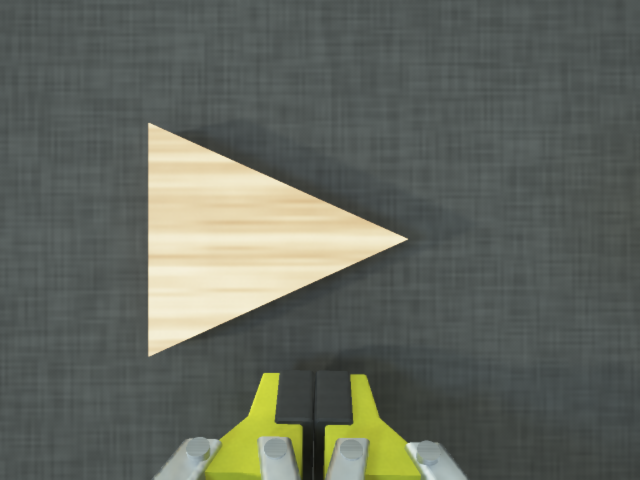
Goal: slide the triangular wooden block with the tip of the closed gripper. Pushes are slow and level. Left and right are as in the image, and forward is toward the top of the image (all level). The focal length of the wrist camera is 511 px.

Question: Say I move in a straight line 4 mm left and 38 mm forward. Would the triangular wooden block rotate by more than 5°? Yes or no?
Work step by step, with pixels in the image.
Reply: The push goes from (314, 404) to (300, 251).
In the image, it goes mostly up.
The center of mass is at (239, 239).
The push's line passes right of the center of mass.
Pushing up, right of the center of mass, turns it counterclockwise.
Answer: Yes
